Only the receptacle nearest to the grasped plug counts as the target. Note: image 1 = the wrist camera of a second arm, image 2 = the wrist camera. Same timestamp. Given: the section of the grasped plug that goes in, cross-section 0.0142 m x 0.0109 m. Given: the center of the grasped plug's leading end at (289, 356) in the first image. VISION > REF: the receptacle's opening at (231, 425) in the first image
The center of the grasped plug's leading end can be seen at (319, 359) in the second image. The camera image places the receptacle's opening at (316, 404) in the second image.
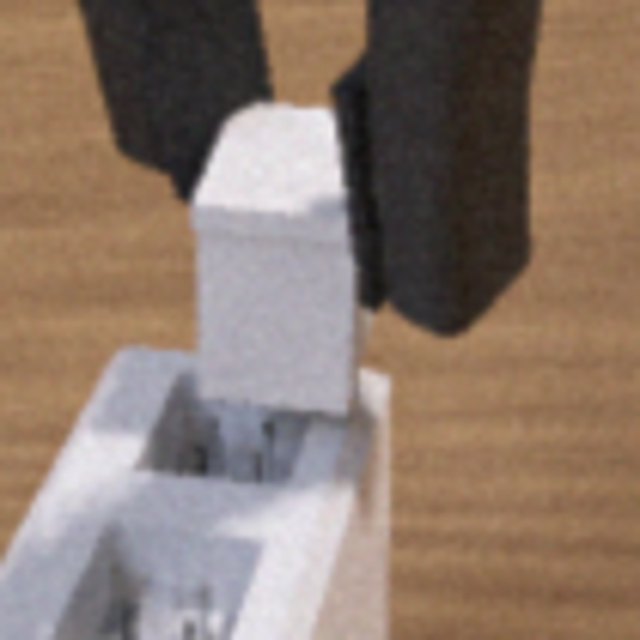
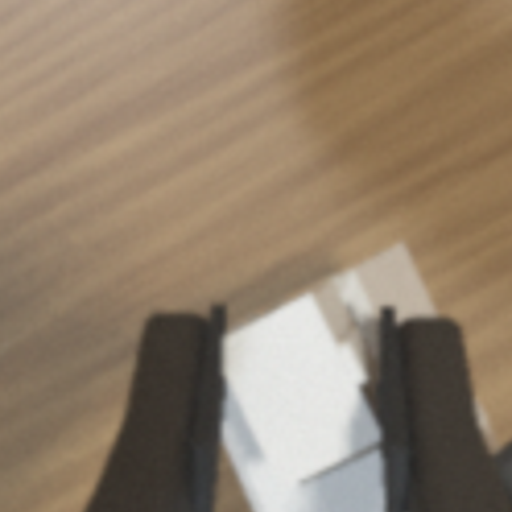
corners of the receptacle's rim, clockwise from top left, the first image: (180, 369), (324, 384), (286, 487), (131, 470)
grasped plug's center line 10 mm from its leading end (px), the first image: (292, 242)
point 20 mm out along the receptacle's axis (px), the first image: (225, 185)
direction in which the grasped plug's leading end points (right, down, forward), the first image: [0.02, 0.85, 0.52]
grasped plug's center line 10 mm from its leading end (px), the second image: (306, 377)
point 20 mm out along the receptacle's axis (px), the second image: (276, 442)
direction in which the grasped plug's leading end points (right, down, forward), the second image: [0.15, 0.08, 0.98]
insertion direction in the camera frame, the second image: [0.21, 0.11, 0.97]
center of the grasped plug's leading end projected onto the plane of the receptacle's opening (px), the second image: (326, 353)
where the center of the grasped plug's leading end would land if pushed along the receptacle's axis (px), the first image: (289, 399)
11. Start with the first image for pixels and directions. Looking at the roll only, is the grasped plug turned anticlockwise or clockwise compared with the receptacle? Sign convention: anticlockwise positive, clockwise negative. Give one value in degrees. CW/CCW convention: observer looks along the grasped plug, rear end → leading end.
2
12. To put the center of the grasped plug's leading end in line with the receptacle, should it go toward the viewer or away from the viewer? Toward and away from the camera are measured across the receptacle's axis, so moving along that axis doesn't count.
toward
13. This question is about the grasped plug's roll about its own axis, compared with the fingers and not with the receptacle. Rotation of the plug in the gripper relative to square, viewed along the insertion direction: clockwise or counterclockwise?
Counterclockwise
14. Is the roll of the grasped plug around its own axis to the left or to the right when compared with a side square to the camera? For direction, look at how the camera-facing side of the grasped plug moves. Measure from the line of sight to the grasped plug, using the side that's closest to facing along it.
left
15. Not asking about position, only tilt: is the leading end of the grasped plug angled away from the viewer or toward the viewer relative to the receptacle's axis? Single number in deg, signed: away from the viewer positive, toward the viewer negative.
4
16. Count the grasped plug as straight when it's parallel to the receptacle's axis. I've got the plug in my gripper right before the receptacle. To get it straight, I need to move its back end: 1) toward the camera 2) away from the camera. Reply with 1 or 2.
2
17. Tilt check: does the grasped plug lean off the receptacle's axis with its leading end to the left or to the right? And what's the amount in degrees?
2 deg left
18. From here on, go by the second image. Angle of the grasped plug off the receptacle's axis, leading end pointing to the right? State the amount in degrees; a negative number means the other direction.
-3
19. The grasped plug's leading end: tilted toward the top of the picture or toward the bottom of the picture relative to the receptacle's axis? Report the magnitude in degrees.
2 deg up
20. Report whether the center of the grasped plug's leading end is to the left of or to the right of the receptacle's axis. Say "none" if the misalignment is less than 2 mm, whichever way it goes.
none
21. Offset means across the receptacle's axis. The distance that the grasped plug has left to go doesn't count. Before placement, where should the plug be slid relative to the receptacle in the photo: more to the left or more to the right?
It should be slid more to the left.
